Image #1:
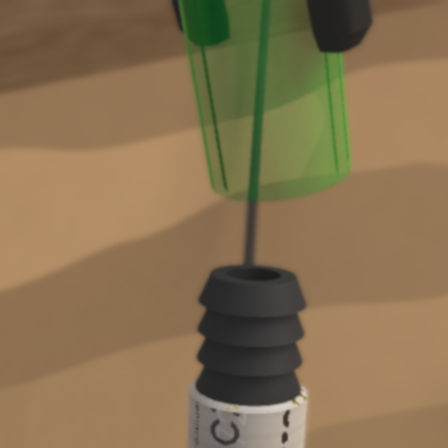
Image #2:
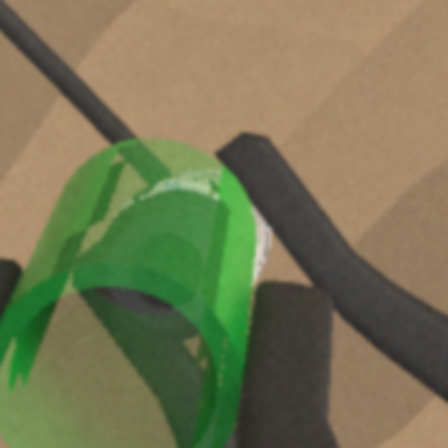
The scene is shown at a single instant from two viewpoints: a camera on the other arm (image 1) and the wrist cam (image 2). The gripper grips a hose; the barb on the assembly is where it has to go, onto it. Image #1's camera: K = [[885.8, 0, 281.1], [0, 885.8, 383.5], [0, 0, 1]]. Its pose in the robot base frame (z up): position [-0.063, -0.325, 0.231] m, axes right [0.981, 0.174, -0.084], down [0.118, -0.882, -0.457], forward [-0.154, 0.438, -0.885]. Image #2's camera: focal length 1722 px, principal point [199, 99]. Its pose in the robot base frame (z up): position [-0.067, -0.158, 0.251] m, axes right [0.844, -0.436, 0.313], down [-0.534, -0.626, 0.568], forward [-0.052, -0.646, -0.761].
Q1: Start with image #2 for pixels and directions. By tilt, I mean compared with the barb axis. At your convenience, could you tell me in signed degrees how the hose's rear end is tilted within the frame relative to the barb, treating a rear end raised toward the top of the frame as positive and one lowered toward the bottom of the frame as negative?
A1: -16°
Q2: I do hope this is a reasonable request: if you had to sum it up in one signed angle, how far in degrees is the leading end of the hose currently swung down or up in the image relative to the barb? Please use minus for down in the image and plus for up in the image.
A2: +16°
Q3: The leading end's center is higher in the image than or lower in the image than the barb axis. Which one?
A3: Higher
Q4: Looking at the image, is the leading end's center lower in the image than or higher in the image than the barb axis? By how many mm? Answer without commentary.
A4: Higher, 4 mm
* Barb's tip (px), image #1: [253, 274]
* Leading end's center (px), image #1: [280, 176]
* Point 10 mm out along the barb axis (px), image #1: [257, 192]
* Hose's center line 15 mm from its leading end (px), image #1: [263, 48]
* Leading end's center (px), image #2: [154, 236]
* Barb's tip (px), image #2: [166, 270]
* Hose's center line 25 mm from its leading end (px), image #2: [121, 356]
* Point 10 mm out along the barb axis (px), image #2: [155, 280]
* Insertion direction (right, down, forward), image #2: [0.07, 0.02, 1.00]
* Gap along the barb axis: 12 mm
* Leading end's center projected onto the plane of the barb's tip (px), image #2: [166, 227]
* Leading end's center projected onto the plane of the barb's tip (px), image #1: [275, 270]
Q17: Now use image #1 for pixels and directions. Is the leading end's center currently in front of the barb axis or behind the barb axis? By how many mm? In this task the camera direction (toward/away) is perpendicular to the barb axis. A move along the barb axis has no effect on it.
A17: Behind, 3 mm
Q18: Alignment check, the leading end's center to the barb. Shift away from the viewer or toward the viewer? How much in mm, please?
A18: Toward, 3 mm
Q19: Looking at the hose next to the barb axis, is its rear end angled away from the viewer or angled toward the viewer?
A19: Toward
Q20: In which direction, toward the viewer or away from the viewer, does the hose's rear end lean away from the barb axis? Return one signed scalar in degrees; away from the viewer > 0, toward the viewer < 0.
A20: -12
